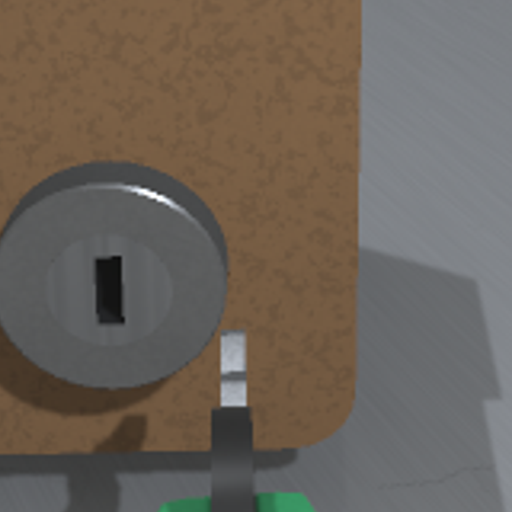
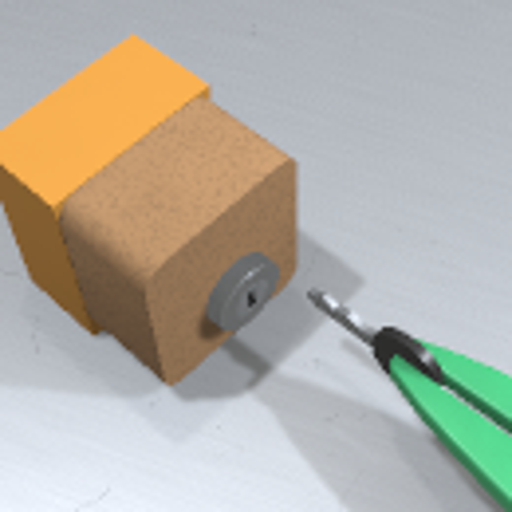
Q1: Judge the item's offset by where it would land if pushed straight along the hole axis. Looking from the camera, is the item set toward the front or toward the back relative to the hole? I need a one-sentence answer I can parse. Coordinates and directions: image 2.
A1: It is set toward the back.
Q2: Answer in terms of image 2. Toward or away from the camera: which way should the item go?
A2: Toward the camera
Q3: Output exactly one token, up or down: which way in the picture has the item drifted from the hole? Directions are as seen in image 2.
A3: up
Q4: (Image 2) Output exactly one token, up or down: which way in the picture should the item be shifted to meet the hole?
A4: down
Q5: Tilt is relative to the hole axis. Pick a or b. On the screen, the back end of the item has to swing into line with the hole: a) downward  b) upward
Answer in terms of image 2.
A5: a
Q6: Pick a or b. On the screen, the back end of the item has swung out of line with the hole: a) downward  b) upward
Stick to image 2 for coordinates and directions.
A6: b
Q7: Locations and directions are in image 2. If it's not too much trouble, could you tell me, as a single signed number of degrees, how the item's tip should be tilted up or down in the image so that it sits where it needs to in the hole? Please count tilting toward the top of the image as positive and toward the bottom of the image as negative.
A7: +2°
